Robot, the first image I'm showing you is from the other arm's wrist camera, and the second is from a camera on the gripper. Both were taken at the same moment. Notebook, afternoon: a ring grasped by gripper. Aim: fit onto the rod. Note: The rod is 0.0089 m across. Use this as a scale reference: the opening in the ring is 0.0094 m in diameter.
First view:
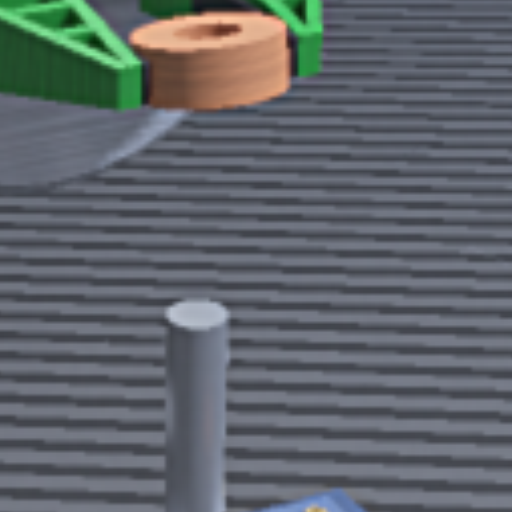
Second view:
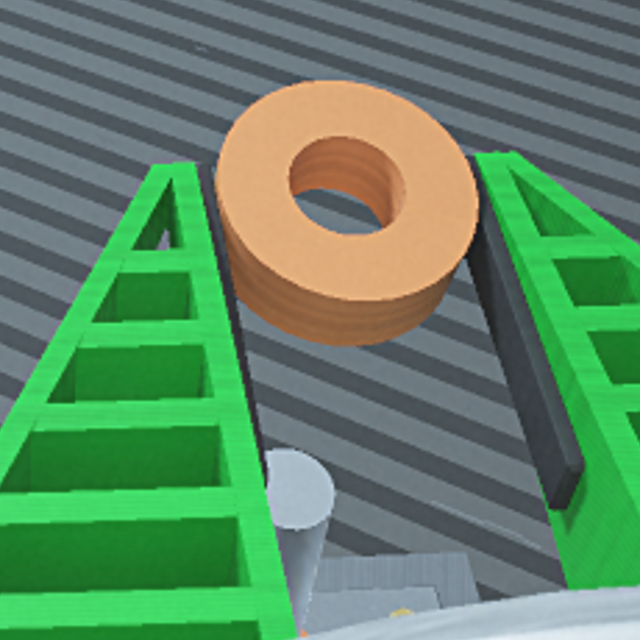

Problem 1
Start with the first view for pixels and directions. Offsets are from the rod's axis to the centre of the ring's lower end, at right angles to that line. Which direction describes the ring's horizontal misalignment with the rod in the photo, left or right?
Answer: Right
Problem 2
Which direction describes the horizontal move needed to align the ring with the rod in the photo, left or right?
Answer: Left
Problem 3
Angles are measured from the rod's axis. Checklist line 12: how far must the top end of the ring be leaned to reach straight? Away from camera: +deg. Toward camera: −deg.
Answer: -8°
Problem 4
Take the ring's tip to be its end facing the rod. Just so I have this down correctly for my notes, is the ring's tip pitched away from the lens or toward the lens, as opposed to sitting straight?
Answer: Toward
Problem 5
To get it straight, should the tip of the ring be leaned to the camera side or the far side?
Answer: Lean it 8° to the far side.
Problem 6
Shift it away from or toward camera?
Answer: Away
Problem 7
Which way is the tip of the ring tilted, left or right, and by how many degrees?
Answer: Right, 5 degrees
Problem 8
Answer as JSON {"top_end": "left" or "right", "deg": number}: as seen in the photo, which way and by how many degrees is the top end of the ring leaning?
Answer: {"top_end": "left", "deg": 5}
